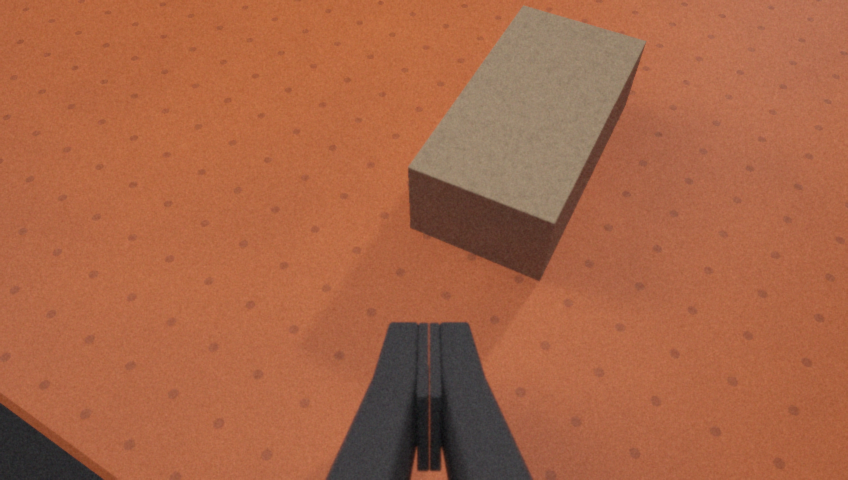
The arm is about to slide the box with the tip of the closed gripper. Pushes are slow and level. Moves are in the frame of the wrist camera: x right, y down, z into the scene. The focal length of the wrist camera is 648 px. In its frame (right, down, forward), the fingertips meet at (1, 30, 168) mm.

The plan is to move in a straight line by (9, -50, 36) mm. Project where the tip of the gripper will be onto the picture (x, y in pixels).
(457, 176)

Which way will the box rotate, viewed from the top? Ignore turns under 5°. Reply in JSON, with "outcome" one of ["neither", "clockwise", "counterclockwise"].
{"outcome": "clockwise"}
